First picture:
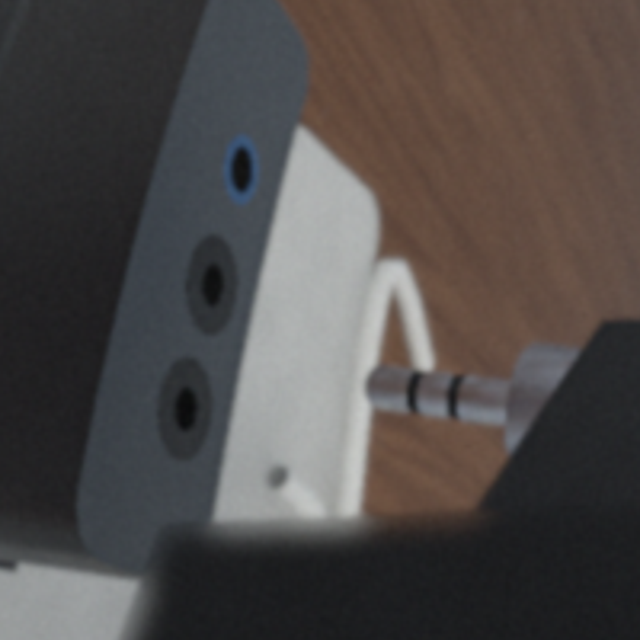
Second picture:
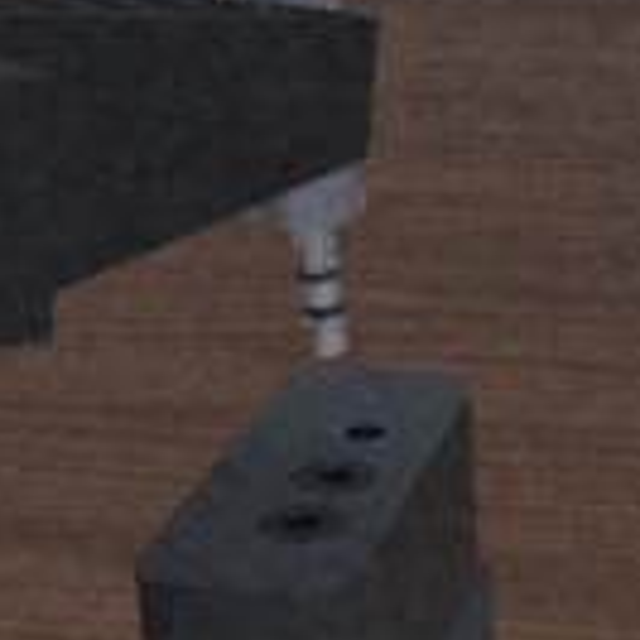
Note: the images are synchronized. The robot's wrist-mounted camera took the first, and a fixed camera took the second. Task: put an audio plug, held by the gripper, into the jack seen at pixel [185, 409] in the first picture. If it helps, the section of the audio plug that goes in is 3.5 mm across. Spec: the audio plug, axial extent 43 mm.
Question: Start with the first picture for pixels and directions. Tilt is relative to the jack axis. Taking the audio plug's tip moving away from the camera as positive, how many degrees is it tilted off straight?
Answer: 5°
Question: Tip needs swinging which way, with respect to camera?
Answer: Toward the camera.
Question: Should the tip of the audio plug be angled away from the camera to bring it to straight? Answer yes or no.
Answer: no
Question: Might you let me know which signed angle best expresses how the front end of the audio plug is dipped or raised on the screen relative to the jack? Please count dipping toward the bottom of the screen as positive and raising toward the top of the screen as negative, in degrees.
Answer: -4°
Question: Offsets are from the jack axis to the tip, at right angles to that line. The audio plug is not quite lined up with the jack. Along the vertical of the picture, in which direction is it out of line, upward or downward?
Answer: Upward
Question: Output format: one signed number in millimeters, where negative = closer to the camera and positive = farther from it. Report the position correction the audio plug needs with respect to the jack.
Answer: -3
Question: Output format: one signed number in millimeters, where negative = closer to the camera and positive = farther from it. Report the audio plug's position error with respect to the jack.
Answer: 3
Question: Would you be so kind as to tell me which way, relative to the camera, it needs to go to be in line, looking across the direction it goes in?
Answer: Toward the camera
